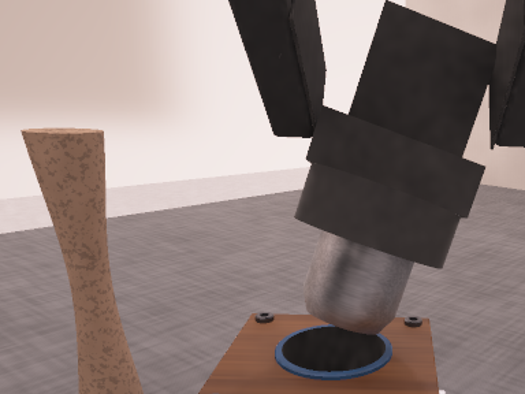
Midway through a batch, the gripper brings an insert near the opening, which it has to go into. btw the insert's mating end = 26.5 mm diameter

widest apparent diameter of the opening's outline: 104 px
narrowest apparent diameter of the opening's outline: 45 px
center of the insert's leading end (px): (343, 320)

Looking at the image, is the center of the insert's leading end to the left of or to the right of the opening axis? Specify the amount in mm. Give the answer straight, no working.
right, 2.5 mm
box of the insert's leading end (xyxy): [306, 306, 378, 334]
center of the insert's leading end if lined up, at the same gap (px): (334, 320)
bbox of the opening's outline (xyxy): [281, 326, 385, 371]

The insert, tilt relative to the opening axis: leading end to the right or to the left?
left
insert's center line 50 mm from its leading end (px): (403, 144)
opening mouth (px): (334, 346)
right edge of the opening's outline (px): (385, 345)
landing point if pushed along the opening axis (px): (343, 346)

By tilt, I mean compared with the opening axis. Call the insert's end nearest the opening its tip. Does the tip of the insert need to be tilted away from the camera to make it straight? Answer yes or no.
yes
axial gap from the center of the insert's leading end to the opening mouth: 8.2 mm
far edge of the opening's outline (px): (334, 326)
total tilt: 21.6°
